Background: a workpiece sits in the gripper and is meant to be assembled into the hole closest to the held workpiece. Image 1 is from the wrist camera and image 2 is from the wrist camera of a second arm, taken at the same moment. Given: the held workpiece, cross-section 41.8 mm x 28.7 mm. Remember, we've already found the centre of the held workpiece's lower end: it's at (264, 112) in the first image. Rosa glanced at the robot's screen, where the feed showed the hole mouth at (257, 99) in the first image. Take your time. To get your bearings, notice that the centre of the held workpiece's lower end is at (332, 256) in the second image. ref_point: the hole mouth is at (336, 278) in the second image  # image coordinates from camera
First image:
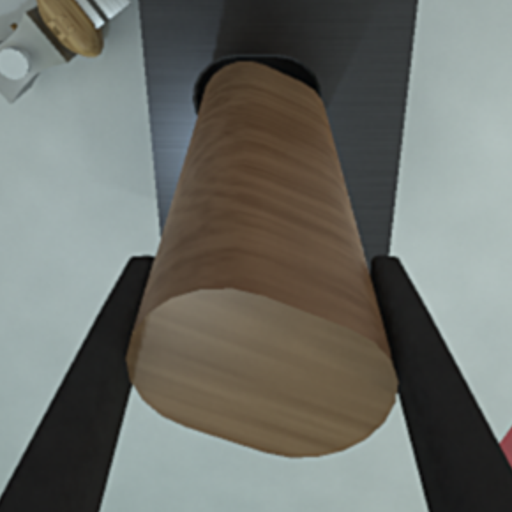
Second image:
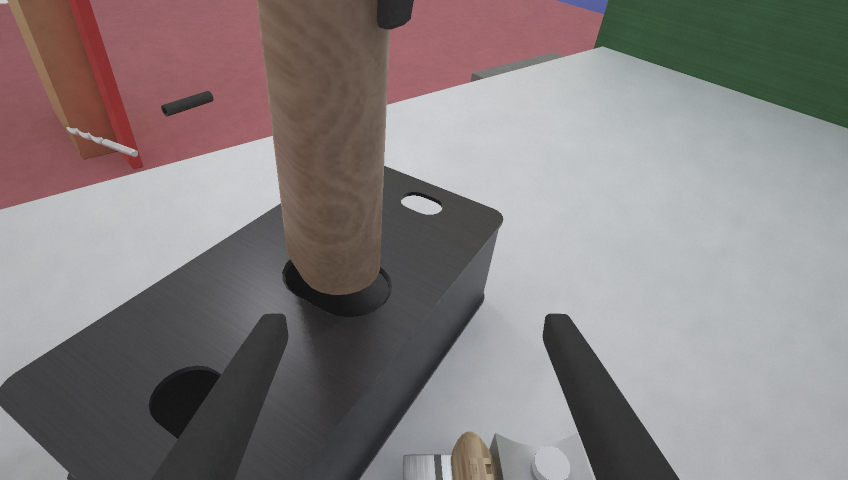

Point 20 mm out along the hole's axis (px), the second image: (335, 238)
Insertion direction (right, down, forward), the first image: [0.00, -0.43, 0.90]
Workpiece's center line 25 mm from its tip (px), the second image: (330, 201)
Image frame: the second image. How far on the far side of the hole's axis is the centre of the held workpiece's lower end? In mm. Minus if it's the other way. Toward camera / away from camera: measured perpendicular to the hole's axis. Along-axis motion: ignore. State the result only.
2.7
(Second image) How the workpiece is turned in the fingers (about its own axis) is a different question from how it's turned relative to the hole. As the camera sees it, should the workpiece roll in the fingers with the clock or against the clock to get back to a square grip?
against the clock
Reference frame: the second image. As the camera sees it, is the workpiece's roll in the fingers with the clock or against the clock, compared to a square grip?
with the clock
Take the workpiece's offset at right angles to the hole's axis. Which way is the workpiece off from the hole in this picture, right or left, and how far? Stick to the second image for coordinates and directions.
Left, 1.3 mm
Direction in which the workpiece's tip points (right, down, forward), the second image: [-0.08, 0.78, 0.62]
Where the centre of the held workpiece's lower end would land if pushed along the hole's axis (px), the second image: (333, 274)
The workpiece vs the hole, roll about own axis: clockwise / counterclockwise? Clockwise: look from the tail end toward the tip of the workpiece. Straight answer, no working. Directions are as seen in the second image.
Clockwise
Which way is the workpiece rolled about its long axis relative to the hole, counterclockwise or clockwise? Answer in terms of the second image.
Clockwise
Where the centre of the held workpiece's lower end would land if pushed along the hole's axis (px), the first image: (264, 102)
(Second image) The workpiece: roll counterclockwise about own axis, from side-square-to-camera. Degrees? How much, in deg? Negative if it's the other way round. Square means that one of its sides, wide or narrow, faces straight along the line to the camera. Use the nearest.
24.0
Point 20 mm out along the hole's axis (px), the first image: (256, 120)
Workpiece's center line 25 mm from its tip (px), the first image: (264, 143)
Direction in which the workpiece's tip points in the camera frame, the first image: [0.00, -0.43, 0.90]
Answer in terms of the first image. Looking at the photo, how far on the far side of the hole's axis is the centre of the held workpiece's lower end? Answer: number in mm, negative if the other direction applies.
1.2
